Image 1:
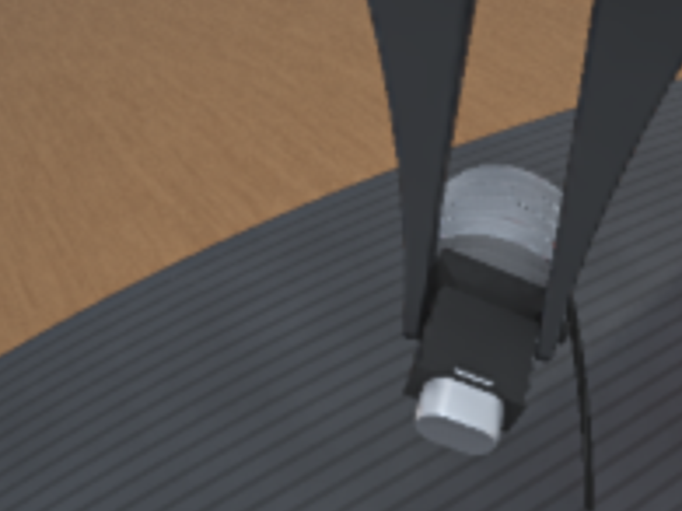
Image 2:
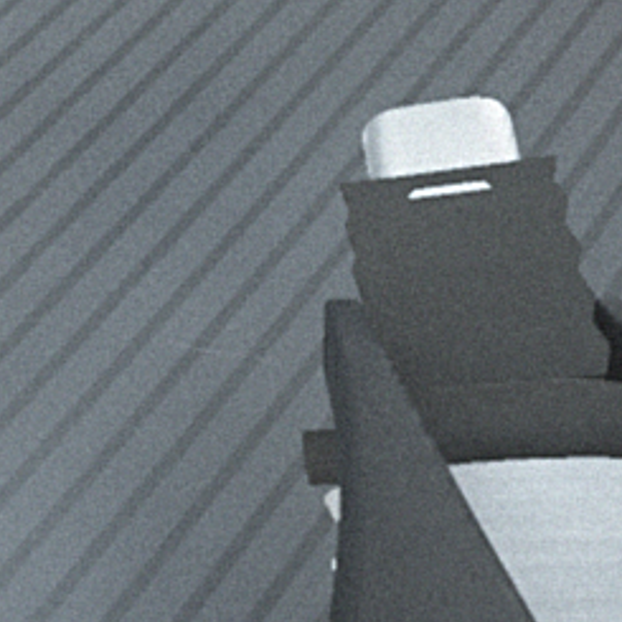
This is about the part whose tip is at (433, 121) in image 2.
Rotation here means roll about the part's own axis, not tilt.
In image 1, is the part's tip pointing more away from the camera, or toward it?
Toward
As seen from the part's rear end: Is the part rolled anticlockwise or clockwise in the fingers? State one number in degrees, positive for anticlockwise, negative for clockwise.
18.2
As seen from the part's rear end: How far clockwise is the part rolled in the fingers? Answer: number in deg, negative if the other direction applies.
-18.2
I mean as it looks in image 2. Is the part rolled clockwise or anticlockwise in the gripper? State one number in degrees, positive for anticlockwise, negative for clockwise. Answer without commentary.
18.2
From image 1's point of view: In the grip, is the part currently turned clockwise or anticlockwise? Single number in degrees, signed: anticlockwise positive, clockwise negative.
-18.2
